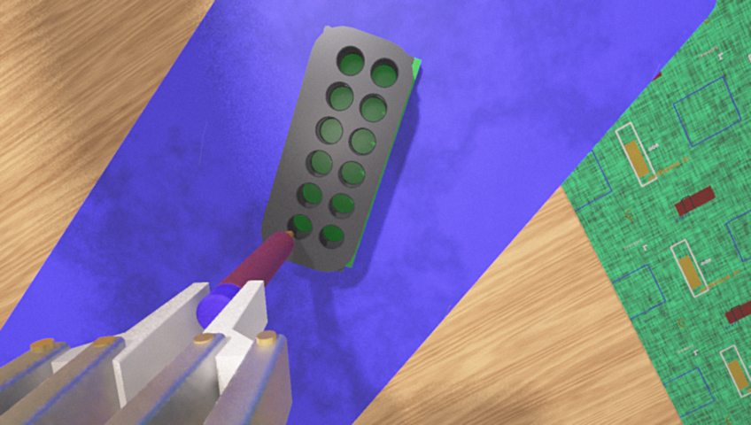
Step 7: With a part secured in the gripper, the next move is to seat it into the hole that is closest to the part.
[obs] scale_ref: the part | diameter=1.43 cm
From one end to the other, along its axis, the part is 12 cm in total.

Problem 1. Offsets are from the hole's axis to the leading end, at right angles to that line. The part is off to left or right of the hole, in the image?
Left
